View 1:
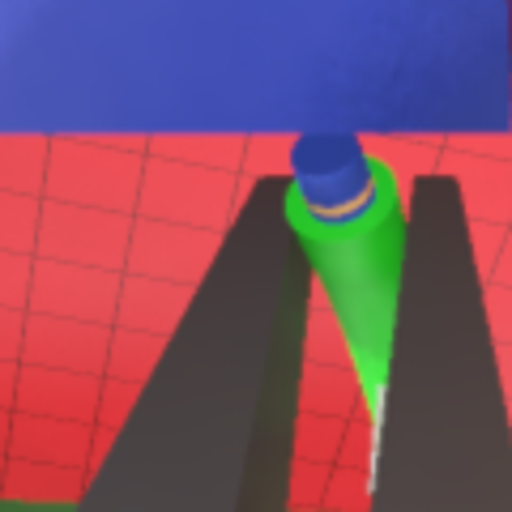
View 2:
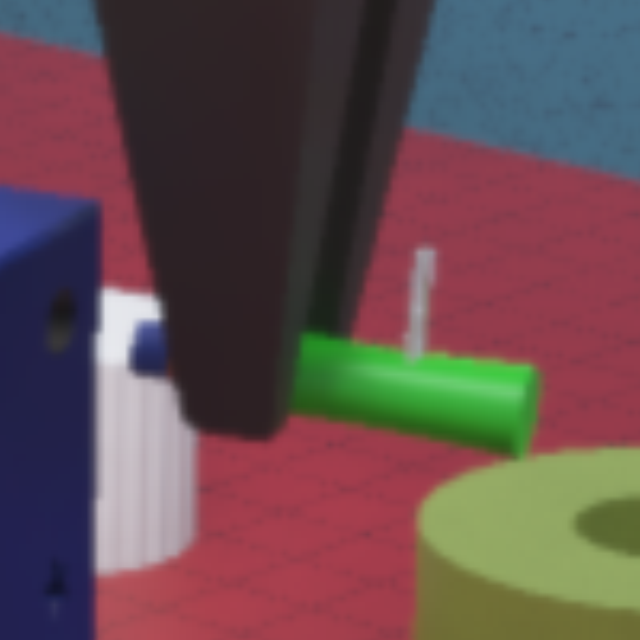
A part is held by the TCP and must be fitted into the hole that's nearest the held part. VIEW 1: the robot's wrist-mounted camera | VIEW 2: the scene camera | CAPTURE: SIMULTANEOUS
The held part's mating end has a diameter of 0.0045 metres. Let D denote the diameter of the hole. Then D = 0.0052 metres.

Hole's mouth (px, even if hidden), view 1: (378, 48)
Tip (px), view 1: (323, 149)
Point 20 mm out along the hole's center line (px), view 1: (402, 270)
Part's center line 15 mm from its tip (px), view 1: (377, 292)
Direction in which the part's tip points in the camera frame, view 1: [-0.14, -0.67, -0.73]
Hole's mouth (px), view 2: (61, 321)
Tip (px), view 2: (136, 346)
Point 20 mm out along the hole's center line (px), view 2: (294, 356)
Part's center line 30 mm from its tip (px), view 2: (510, 410)
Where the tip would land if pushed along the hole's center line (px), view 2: (39, 332)
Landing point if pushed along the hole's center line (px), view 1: (309, 50)

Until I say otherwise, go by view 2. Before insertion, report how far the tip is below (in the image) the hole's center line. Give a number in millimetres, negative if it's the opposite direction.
1.1

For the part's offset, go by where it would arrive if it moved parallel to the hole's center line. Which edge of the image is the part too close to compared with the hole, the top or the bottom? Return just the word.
bottom

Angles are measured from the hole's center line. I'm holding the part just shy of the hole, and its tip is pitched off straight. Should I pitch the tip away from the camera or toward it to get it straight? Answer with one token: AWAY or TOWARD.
AWAY

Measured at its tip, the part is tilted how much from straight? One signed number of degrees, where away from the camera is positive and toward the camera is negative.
-9°

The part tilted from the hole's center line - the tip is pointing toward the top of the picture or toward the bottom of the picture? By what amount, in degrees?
Up, 1 degree

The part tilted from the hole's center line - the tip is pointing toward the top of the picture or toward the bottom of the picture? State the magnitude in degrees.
Up, 1 degree

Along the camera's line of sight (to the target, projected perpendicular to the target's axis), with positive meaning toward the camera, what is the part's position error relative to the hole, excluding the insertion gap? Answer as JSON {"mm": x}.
{"mm": 3.9}

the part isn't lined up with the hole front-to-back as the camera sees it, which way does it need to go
back, away from the camera
